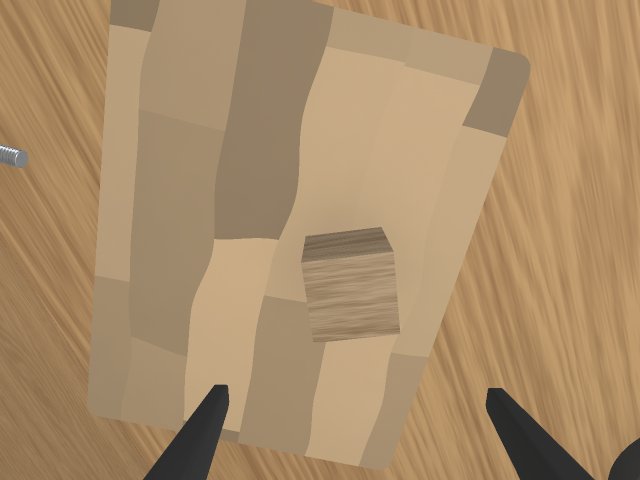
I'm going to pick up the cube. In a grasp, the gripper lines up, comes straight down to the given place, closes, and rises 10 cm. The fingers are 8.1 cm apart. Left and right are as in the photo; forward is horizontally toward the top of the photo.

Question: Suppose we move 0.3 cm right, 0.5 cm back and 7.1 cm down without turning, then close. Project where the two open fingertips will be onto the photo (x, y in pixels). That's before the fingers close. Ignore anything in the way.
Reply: (269, 305) and (434, 307)

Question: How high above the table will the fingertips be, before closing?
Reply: 4.8 cm

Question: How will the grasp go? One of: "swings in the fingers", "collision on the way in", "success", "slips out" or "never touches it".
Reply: never touches it

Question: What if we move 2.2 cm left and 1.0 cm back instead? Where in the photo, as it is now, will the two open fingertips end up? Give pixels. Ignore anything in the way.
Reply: (163, 419) and (414, 422)

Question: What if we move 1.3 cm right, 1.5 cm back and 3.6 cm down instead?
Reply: (283, 365) and (480, 367)

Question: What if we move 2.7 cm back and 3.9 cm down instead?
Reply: (254, 385) and (443, 387)

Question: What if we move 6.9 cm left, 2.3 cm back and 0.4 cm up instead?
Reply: (21, 458) and (267, 462)

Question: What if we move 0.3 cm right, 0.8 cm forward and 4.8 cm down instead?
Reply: (260, 301) and (451, 303)

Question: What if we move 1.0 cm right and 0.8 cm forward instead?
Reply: (260, 373) and (523, 376)
